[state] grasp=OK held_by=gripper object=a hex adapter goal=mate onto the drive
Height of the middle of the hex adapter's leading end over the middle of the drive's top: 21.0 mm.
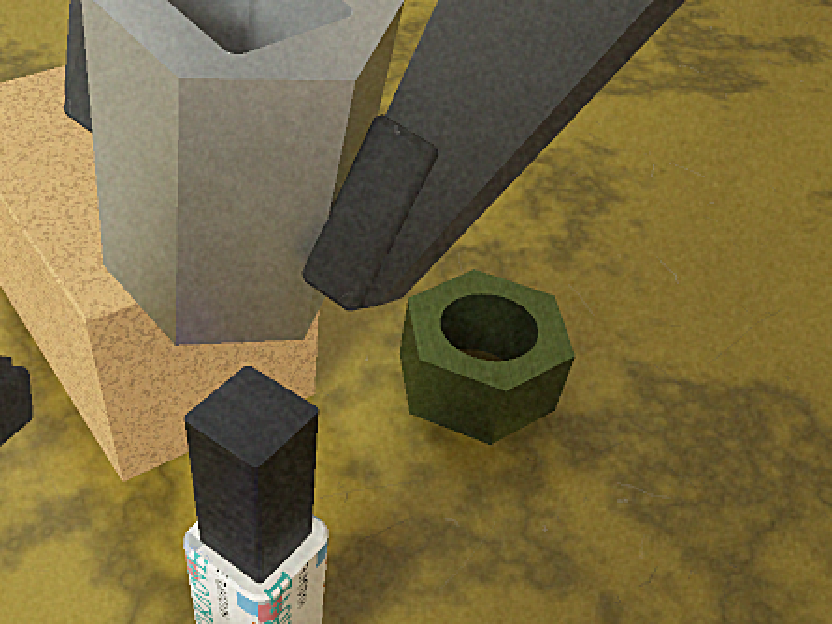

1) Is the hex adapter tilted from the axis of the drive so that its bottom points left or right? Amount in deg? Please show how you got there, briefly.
Bottom at [226, 263]
20 mm back along its center line: [239, 107]
If it were straight, that would be at [216, 94]
The difference has a component of 22.1 px right
At about 10.76 px/mm, that's 22.1 / 10.76 = 2.1 mm
Its back end leans asin(2.1 / 20) = 6° that way, so its bottom points left
Answer: left, 6°

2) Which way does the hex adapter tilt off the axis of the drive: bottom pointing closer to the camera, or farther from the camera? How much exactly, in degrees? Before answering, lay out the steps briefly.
If it were straight, the hex adapter would be seen about 51° from end-on
It's seen about 46° from end-on
Its back end leans 51 - 46 = 5° closer to the camera, so its bottom points farther from the camera
Answer: farther, 5°

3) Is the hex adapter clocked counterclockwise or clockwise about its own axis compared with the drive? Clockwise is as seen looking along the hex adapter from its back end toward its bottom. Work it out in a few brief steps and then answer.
Across its bottom, its midline runs from [138, 306] to [306, 225]
Matched to the drive, that would run from [151, 318] to [293, 215]
So it's rolled about 11° clockwise
Answer: clockwise

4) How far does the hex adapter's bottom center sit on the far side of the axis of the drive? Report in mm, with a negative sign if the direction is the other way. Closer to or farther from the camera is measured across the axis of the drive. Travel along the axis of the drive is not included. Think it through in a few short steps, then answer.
Bottom at [226, 263], drive at [251, 413]
Gap along the axis ≈ 21.0 mm
Pushed straight on, it lands at [234, 391]
Its miss has a component of 22.9 px farther from the camera
Scale that way ≈ 5.77 px/mm
Offset = 22.9 / 5.77 = 4.0 mm
Answer: +4.0

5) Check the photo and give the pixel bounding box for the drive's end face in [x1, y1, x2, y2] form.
[180, 363, 321, 469]

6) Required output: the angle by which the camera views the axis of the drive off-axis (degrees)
41°
